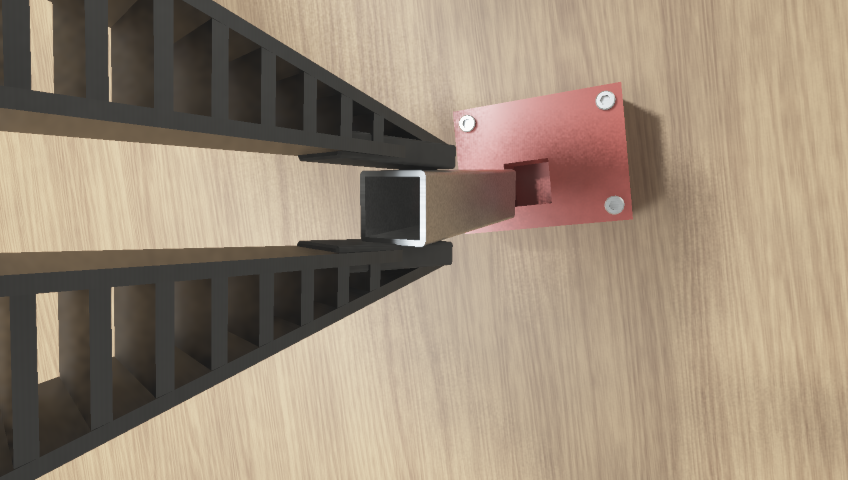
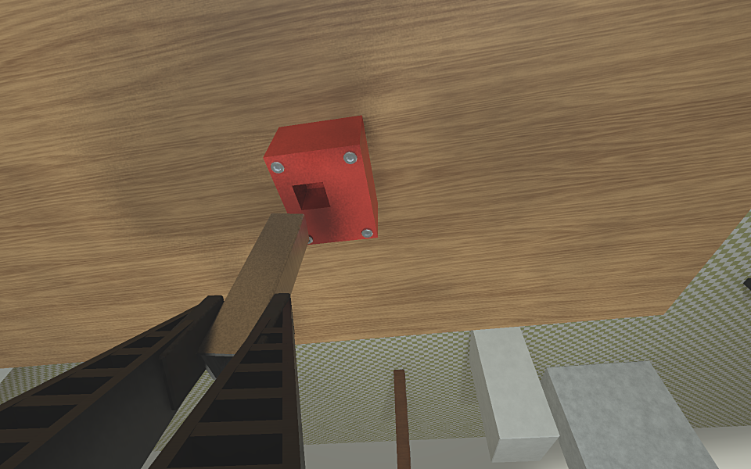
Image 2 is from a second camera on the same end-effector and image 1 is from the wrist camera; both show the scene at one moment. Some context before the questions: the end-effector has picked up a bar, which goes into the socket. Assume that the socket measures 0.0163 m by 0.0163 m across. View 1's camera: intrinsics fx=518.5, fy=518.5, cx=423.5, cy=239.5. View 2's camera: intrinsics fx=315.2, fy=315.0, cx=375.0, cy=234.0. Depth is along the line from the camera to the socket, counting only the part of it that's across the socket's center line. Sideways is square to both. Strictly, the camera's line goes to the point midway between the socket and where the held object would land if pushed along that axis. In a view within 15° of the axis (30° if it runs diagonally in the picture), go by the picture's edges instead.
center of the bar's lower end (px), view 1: (492, 193)
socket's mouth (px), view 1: (527, 183)
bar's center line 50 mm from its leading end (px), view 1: (423, 203)
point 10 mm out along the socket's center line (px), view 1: (522, 182)
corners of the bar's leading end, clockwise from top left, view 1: (469, 169), (516, 169), (514, 218), (469, 216)
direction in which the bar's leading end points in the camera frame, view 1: [0.43, -0.12, 0.89]
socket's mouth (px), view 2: (311, 196)
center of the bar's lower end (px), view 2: (290, 227)
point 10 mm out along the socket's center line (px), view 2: (308, 208)
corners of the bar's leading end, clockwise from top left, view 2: (270, 213), (304, 213), (309, 240), (277, 240)
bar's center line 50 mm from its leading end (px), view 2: (249, 322)
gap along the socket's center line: 31 mm
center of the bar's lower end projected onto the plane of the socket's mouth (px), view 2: (302, 187)
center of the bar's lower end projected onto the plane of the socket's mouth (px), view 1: (511, 193)

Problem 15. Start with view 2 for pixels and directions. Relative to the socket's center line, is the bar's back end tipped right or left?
left

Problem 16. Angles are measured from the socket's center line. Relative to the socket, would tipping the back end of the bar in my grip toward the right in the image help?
Yes

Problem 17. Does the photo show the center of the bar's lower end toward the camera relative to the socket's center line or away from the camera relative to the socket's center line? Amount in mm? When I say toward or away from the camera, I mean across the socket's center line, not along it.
toward, 4 mm

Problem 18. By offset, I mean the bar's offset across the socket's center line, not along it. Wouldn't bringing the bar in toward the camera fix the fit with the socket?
No

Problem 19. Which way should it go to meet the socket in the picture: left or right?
Right

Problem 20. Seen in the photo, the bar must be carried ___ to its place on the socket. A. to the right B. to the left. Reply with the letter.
A

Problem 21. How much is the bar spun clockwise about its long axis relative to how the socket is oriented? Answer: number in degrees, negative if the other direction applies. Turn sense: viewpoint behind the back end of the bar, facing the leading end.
7.6

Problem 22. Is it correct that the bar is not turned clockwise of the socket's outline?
No

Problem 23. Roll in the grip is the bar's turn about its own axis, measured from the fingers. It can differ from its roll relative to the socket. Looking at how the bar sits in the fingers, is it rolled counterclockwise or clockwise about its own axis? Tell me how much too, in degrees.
clockwise, 0.3 degrees

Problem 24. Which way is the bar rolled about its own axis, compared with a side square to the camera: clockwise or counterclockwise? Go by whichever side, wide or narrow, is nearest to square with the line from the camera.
counterclockwise

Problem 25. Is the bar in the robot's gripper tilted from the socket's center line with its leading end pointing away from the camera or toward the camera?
away

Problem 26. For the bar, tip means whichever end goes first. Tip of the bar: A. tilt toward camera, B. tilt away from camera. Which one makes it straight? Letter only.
A
